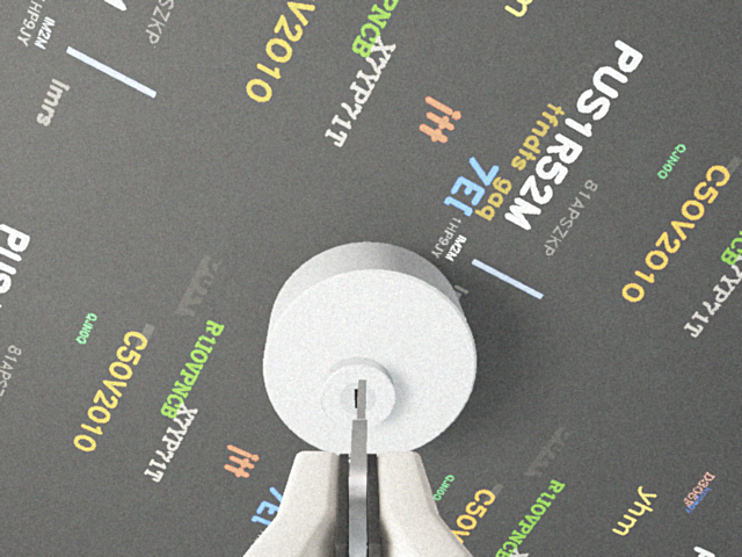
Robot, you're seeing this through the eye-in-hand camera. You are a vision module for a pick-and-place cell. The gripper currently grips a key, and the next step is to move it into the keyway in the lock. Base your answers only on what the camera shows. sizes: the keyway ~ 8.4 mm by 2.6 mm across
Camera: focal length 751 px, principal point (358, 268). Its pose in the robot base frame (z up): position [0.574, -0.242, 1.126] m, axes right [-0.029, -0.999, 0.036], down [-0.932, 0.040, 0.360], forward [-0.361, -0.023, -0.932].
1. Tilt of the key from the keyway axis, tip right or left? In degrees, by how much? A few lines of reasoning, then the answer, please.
Tip at (362, 387)
50 mm back along its center line: (357, 527)
If it were straight, that would be at (373, 526)
The difference has a component of 16.0 px left
At about 5.48 px/mm, that's 16.0 / 5.48 = 2.9 mm
Its rear end leans asin(2.9 / 50) = 3° that way, so its tip points right
=> 3° right
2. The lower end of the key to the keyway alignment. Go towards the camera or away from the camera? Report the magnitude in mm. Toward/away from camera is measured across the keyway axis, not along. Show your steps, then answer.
Tip at (362, 387), keyway at (357, 398)
Gap along the axis ≈ 84.9 mm
Pushed straight in, it lands at (352, 264)
Its miss has a component of 133.9 px towards the camera
Scale that way ≈ 2.49 px/mm
Offset = 133.9 / 2.49 = 53.8 mm
=> 53.8 mm away
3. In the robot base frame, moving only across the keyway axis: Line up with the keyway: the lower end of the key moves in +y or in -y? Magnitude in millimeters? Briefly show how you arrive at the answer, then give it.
Move right ≈ -1.6 mm, along [0.04, -1.00, 0.00]
Move away from the camera ≈ 53.9 mm, along [-1.00, -0.04, 0.00]
y: -1.6 × -1.0 + 53.9 × -0.04 = -0.6 mm
=> 0.6 mm -y
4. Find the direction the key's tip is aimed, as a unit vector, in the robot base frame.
[0.00, -0.06, -1.00]
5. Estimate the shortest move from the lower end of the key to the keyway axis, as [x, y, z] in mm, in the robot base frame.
[-53.9, -0.3, 0.0]
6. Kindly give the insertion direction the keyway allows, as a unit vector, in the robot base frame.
[0.00, 0.00, -1.00]
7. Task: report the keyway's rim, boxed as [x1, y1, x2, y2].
[354, 388, 361, 408]
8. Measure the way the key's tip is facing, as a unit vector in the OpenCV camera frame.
[0.02, -0.36, 0.93]
